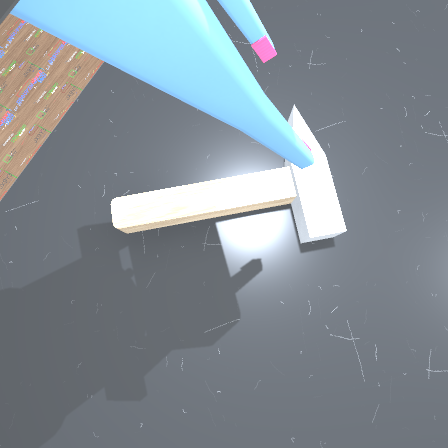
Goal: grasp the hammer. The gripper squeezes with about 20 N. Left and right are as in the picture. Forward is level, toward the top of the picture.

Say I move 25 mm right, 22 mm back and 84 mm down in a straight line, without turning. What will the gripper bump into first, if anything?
Nothing
